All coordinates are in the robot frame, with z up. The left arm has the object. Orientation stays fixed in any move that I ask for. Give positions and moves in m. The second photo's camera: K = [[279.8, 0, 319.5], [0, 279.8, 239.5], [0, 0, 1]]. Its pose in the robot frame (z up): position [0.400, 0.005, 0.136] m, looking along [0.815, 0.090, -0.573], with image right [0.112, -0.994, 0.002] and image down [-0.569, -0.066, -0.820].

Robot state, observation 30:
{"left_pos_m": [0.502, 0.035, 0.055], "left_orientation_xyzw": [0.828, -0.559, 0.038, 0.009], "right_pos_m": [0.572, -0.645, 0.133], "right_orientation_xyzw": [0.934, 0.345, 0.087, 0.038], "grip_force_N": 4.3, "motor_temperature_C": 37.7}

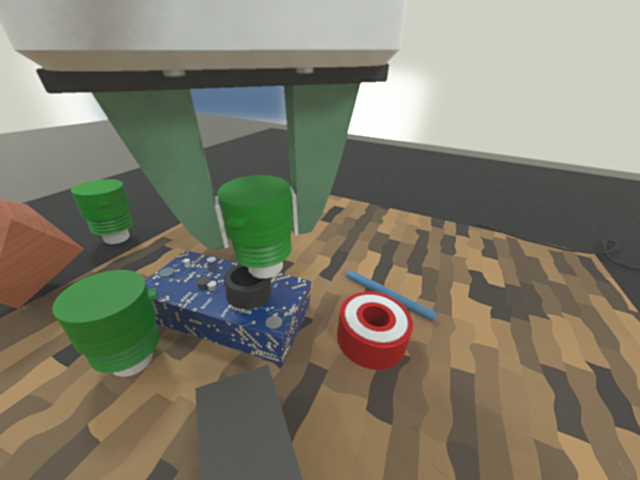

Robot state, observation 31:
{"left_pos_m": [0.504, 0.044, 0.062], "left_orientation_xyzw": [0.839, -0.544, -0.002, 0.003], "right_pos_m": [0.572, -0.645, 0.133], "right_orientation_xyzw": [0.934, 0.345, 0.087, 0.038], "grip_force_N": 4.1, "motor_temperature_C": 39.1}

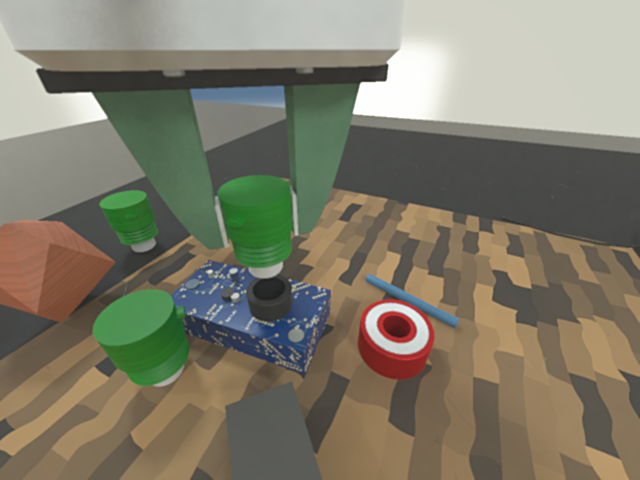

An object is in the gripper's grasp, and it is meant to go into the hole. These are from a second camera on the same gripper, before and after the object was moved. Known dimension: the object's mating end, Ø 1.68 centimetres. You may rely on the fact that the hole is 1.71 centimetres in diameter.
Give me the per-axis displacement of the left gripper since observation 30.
[0.002, 0.009, 0.007]
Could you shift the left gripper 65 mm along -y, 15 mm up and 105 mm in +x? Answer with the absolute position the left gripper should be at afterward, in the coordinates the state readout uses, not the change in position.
[0.609, -0.021, 0.077]
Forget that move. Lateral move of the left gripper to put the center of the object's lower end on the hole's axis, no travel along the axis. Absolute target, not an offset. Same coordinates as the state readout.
[0.501, 0.043, 0.062]
